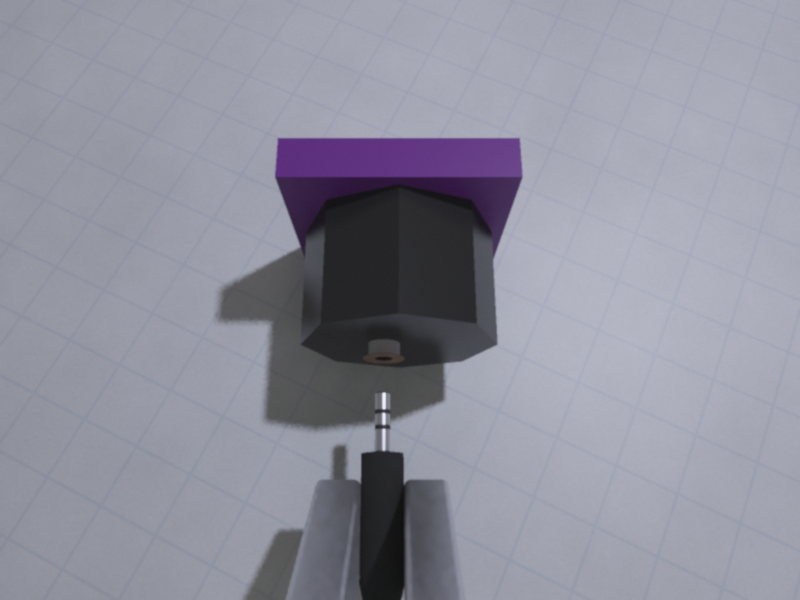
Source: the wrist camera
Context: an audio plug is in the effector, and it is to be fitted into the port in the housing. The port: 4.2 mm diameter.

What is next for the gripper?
It's lined up and straight, so slide it straight in.

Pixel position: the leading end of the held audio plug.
[382, 392]

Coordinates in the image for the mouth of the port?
[383, 358]

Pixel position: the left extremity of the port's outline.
[374, 358]

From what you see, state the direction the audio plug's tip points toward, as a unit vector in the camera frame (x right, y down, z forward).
[-0.01, -0.94, 0.33]

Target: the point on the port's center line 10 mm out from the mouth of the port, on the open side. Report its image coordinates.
[383, 400]

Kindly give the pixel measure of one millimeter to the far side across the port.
1.0

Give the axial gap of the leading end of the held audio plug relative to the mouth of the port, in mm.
8.0

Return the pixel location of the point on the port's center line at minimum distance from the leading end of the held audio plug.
[383, 391]

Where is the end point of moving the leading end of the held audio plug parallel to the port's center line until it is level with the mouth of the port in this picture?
[382, 358]
